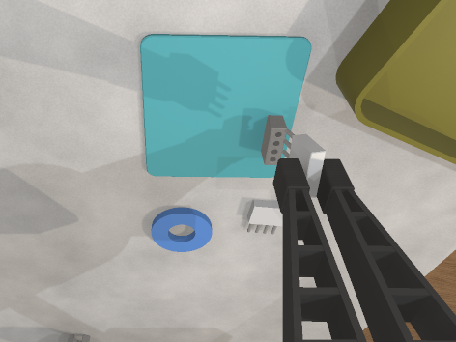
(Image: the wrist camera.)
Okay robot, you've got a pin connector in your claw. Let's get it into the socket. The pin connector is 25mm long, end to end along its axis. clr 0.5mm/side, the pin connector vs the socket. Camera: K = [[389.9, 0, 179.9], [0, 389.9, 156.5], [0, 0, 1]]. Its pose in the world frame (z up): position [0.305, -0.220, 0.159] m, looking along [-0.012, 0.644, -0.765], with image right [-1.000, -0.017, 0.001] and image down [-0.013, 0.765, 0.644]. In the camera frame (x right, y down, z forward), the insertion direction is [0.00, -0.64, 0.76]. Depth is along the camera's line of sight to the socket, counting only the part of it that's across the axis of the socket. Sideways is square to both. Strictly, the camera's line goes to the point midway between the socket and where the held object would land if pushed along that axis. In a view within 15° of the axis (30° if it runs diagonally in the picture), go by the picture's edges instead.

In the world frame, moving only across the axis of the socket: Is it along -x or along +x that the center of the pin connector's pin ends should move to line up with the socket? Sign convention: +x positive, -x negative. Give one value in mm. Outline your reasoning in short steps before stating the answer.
Move right ≈ -4.0 mm, along [-0.92, -0.39, 0.00]
Move farther from the camera ≈ 9.1 mm, along [-0.39, 0.92, 0.00]
x: -4.0 × -0.92 + 9.1 × -0.39 = 0.1 mm
Answer: 0.1
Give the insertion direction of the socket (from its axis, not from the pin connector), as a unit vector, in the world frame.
[0.00, 0.00, -1.00]
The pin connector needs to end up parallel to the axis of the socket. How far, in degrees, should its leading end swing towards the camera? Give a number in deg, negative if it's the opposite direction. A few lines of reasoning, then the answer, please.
Leading end at [284, 146]
20 mm back along its center line: [307, 169]
If it were straight, that would be at [294, 177]
The difference has a component of 3.1 px closer to the camera
At about 1.78 px/mm, that's 3.1 / 1.78 = 1.7 mm
Its rear end leans asin(1.7 / 20) = 5° that way, so its leading end points farther from the camera
Answer: 5
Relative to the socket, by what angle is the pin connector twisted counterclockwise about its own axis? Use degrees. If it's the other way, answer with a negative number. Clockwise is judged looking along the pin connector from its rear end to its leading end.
0
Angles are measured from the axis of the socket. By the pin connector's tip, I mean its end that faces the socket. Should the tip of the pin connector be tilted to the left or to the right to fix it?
The tip should be tilted to the right.
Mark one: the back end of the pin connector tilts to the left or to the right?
right
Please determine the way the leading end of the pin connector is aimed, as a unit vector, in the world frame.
[0.22, 0.19, -0.96]
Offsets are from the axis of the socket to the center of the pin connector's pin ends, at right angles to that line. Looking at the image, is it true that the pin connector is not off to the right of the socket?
No
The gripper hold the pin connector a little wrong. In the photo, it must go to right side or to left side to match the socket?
Left side
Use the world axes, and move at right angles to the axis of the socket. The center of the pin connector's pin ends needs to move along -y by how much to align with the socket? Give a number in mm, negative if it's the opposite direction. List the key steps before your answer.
Move right ≈ -4.0 mm, along [-0.92, -0.39, 0.00]
Move farther from the camera ≈ 9.1 mm, along [-0.39, 0.92, 0.00]
y: -4.0 × -0.39 + 9.1 × 0.92 = 9.9 mm
Answer: -9.9
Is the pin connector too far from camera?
No
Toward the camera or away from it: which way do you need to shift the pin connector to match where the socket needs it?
Away
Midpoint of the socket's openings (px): [275, 148]
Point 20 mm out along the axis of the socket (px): [284, 176]
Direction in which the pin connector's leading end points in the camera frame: [-0.22, -0.48, 0.85]
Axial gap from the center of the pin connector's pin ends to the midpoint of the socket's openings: 11.2 mm
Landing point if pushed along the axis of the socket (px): [279, 131]
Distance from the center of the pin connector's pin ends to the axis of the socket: 9.9 mm
